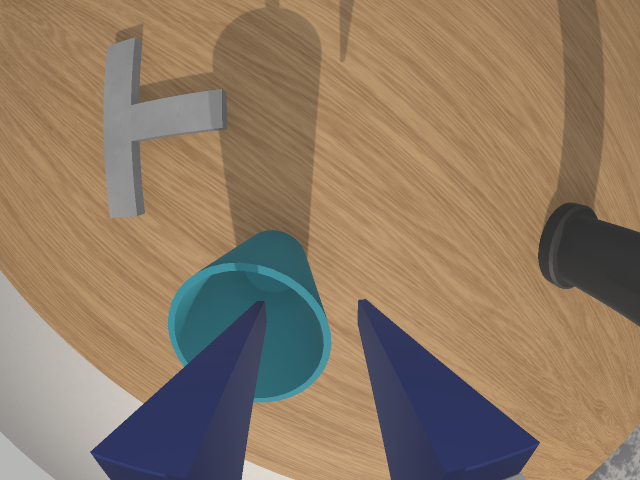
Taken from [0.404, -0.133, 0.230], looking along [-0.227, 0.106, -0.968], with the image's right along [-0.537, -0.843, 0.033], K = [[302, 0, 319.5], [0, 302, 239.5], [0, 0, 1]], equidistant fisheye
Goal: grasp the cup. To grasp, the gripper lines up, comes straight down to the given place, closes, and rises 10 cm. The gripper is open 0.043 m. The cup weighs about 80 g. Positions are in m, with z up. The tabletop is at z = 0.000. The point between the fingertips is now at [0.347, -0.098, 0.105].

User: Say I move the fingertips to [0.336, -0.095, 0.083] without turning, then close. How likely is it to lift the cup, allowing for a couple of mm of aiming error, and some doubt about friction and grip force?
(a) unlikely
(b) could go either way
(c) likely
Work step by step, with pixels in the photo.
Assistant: Open fingertips: [278, 311] and [357, 309]
Their height above the table: 0.083 m
Way in: clear.
The fingers overlap it by 0.031 m from their tips.
Width at the pads: 0.005 m
Once gripped, the pads press on it head-on.
Weight: about 80 g
Center of mass: [263, 291], 0.036 m horizontally from the middle of where it's gripped
The pads can hold that.
Answer: c

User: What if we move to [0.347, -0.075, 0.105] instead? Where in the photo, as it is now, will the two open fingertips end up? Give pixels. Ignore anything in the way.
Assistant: [229, 332] and [317, 333]
